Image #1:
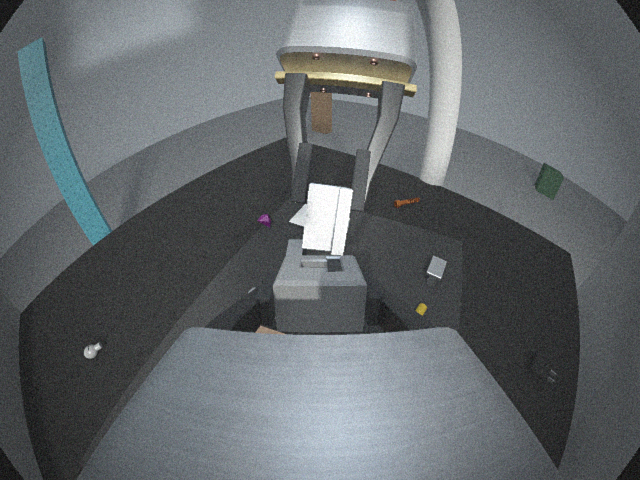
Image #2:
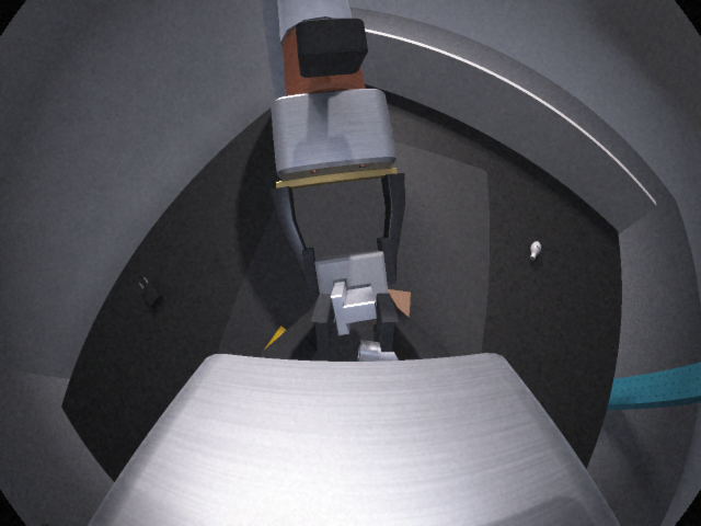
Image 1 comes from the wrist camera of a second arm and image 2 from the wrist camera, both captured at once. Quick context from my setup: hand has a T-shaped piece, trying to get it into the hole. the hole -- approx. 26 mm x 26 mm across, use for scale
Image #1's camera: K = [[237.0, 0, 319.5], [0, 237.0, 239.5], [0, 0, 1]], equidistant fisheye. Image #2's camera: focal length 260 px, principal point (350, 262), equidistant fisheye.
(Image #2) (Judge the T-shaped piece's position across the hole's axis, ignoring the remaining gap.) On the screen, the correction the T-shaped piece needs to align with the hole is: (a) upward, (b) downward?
(b) downward

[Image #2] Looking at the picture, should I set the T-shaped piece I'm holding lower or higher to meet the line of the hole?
lower

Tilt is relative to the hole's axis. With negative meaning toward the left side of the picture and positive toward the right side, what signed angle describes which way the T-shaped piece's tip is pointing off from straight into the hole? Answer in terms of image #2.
+7°
